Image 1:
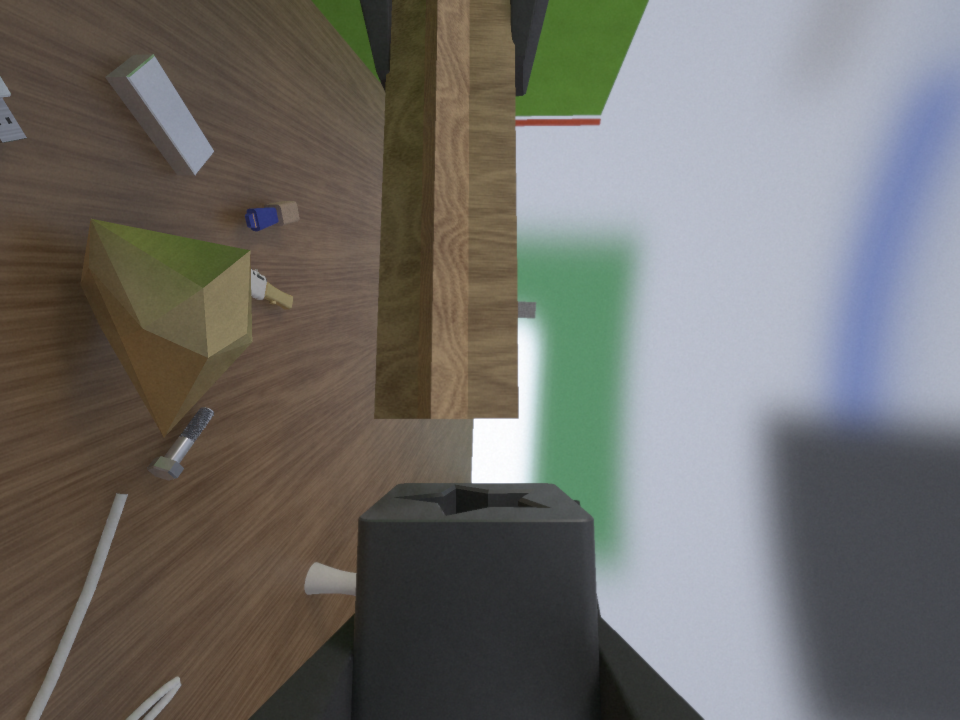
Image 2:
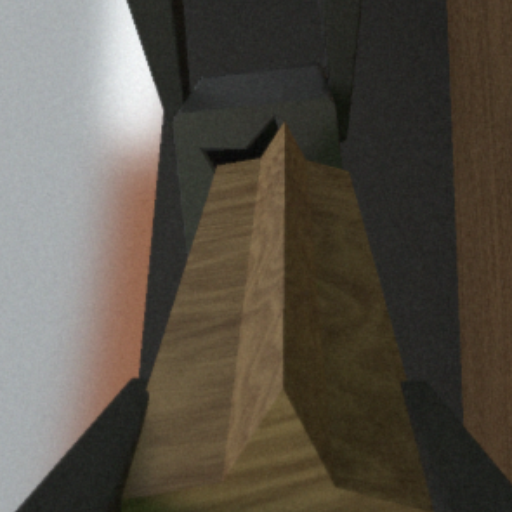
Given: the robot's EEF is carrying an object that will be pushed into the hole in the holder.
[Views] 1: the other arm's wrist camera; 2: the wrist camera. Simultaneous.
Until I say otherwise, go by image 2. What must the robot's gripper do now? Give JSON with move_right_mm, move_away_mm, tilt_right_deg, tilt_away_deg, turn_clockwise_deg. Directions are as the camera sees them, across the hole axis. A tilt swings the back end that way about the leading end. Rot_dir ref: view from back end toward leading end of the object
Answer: {"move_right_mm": -6.6, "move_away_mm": 5.6, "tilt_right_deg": 0, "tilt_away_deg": 0, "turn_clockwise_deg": 9}
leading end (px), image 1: x=449, y=418
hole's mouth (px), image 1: x=476, y=497
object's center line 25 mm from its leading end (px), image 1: x=450, y=331
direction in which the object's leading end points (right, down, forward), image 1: [0.00, 0.99, -0.13]
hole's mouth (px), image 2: x=261, y=183
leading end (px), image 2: x=282, y=189
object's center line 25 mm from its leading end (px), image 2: x=281, y=221
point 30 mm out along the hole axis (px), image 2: x=258, y=216
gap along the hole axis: 22.2 mm
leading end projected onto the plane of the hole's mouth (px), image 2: x=282, y=167
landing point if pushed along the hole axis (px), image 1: x=449, y=500
